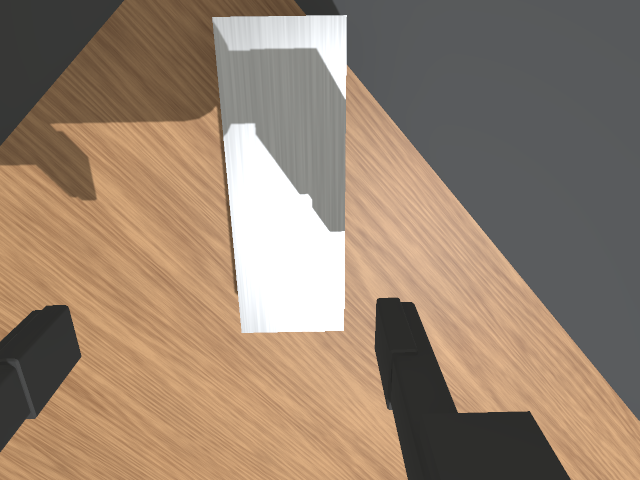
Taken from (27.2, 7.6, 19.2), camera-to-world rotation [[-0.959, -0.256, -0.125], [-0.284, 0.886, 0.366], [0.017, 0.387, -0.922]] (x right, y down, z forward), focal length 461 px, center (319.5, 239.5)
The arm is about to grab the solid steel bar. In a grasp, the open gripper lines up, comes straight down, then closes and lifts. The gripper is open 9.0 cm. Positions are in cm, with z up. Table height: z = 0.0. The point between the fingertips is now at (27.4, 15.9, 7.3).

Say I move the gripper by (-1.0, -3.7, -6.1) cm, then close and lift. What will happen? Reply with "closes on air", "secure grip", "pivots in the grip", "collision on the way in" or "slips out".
secure grip

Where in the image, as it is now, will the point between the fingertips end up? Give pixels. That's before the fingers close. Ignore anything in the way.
(297, 171)

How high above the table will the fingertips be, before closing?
1.2 cm
